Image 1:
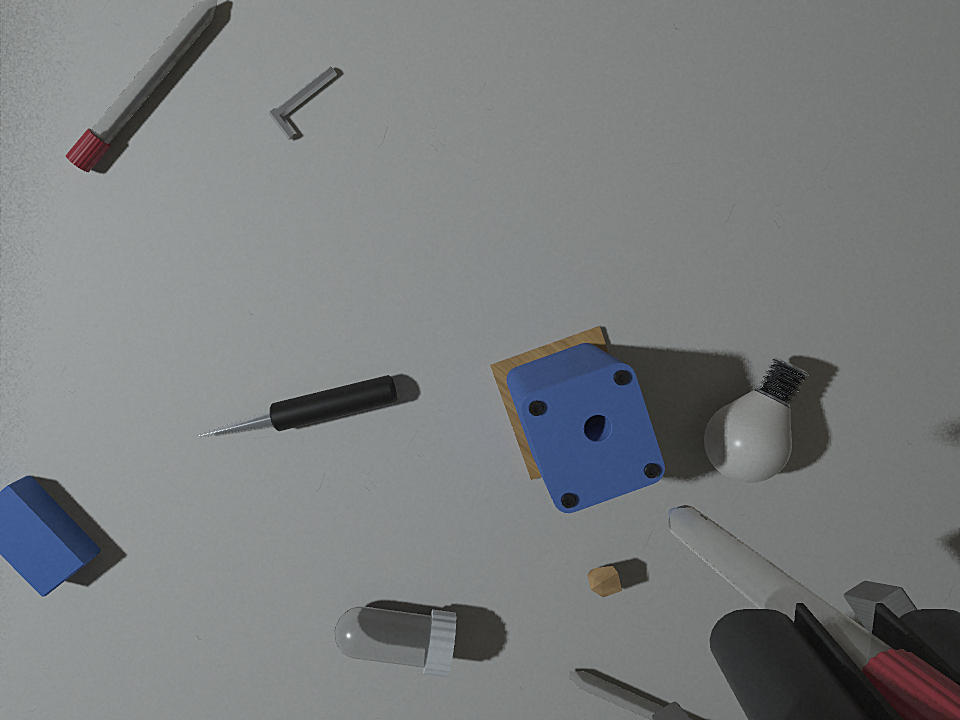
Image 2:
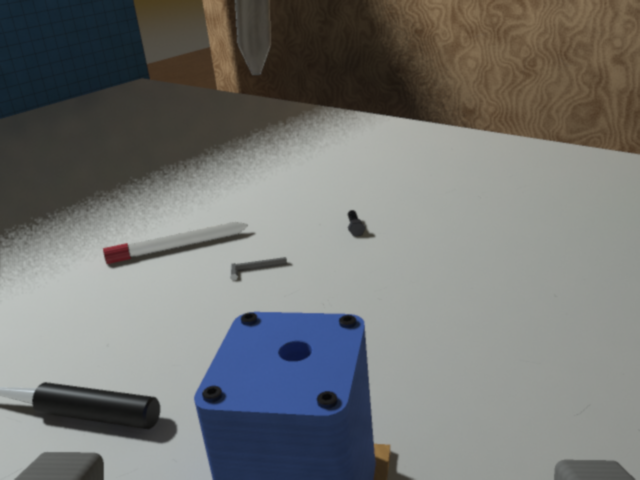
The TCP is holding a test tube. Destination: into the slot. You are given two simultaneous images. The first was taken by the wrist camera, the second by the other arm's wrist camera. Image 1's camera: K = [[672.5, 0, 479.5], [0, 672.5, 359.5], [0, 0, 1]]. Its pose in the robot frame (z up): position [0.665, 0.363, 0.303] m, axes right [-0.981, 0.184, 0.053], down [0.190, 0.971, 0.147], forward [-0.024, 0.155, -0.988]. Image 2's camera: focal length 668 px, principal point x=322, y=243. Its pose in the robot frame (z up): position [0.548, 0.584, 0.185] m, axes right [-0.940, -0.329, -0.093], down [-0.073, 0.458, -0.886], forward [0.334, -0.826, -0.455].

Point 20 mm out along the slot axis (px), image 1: x=611, y=443
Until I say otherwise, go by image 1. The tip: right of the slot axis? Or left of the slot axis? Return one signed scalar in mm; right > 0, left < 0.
-0.8
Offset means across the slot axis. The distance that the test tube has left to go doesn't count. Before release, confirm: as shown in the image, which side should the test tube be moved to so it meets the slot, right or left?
Right
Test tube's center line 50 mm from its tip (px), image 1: x=788, y=603
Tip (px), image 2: x=256, y=74
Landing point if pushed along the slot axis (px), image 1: x=596, y=427
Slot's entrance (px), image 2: x=295, y=350
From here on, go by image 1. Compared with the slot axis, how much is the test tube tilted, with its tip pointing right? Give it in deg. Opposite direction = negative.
-3.7
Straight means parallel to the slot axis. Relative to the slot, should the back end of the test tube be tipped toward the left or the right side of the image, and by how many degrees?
Toward the left side, 3.7 degrees
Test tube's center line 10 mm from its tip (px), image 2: x=253, y=32
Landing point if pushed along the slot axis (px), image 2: x=294, y=349
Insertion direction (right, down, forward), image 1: [-0.05, -0.15, 0.99]
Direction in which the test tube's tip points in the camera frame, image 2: [0.01, 0.90, 0.44]
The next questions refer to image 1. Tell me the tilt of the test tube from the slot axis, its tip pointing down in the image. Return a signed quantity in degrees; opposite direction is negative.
3.3
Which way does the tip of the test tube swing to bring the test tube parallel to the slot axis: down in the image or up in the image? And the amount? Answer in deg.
Up, 3.3°
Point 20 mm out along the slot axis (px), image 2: x=288, y=294
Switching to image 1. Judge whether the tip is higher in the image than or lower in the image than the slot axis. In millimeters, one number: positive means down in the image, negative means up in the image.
-0.3
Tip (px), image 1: x=672, y=512
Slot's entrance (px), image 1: x=598, y=428
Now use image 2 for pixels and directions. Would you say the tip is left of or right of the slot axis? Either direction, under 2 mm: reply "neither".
neither
